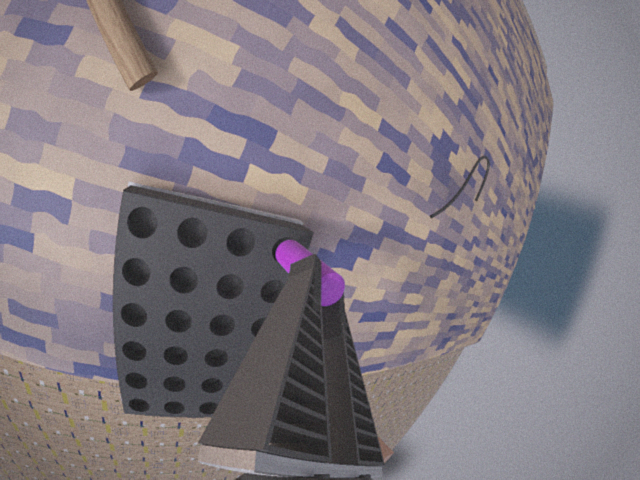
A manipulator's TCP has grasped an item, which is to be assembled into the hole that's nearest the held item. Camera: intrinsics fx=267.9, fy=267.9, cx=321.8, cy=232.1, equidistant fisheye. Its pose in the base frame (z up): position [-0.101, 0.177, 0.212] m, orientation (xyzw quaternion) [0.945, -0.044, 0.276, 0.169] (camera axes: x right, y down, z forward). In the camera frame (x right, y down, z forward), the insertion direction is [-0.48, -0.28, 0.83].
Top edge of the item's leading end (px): x=287, y=242
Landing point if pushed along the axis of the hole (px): x=280, y=245
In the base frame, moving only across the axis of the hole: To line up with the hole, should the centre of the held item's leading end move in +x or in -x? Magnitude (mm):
+x, 3.5 mm
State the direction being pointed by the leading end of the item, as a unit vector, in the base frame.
[0.08, -0.04, -1.00]
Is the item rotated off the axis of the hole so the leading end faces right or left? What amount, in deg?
Right, 0.8°
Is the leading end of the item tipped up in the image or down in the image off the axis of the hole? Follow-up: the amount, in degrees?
Down, 1.1°
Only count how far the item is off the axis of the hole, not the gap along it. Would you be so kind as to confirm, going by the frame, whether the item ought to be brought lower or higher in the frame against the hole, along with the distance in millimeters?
Lower, 5.2 mm
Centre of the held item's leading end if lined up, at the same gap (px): x=292, y=257
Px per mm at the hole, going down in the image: 1.2
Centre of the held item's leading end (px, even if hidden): x=288, y=252
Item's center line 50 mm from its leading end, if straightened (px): x=320, y=282
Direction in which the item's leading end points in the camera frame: [-0.47, -0.27, 0.84]
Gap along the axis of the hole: 15.7 mm
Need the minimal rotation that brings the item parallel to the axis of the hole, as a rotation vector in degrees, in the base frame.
[1, 1, 0]
